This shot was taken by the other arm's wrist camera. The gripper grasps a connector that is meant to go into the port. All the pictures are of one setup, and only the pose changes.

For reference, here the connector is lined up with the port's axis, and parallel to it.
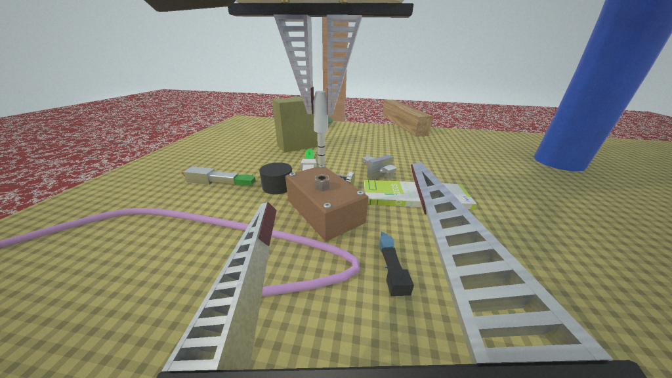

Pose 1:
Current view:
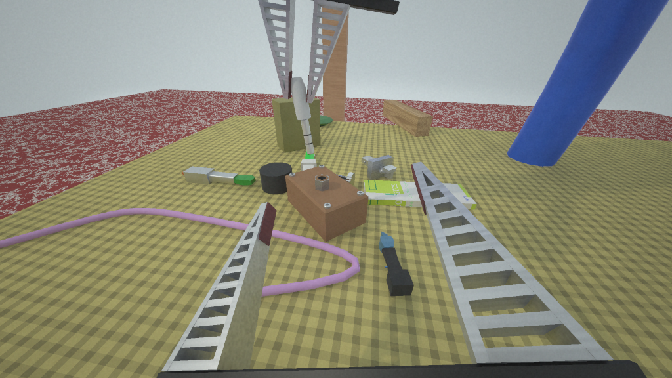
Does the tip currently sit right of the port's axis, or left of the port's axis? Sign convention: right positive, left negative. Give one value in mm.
-9.0

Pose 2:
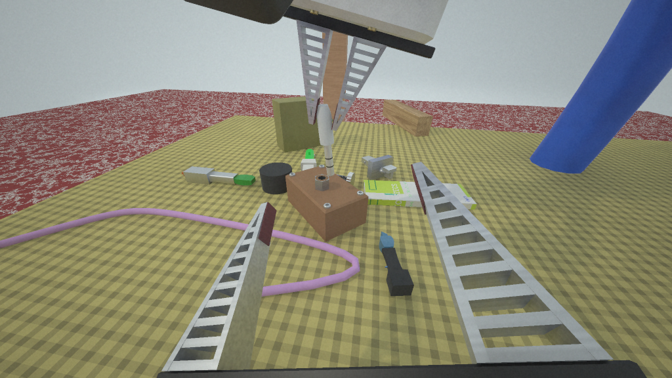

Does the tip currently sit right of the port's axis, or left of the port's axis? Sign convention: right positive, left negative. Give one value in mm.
+8.1

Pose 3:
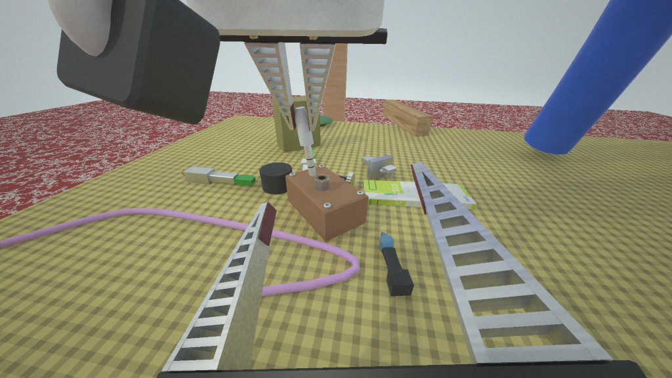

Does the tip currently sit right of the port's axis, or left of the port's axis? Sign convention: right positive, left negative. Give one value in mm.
-8.0

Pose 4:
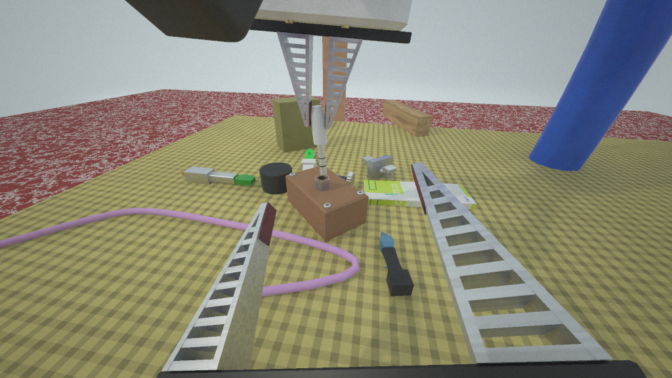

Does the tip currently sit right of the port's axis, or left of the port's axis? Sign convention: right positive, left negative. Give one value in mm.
+1.7

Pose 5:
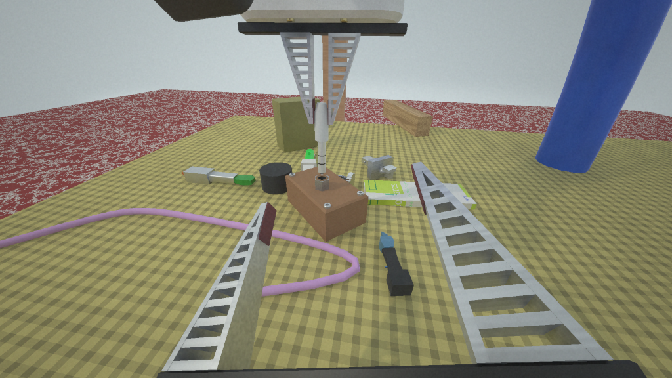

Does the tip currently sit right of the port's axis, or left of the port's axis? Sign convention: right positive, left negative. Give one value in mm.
0.0

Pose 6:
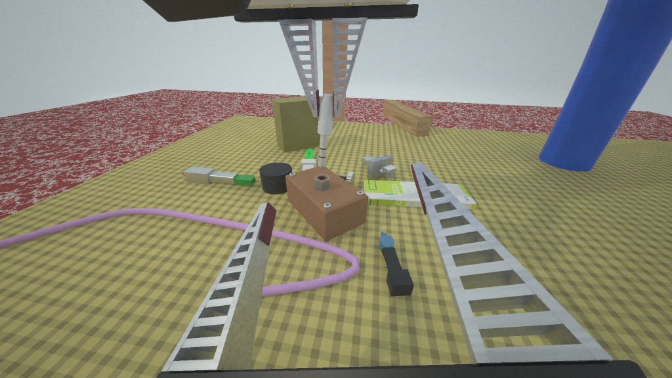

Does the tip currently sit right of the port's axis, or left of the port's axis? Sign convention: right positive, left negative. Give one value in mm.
0.0

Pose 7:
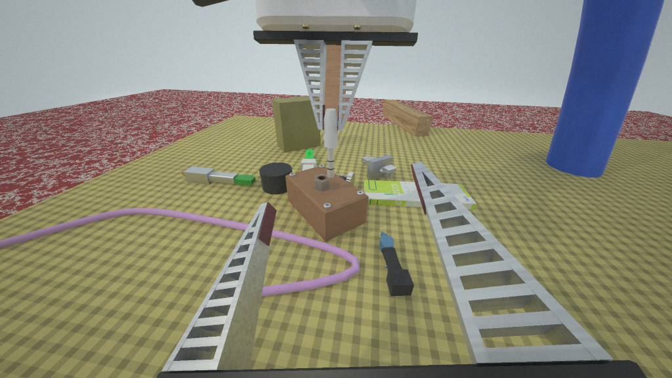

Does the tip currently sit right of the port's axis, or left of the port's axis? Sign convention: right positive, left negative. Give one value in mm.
+8.0
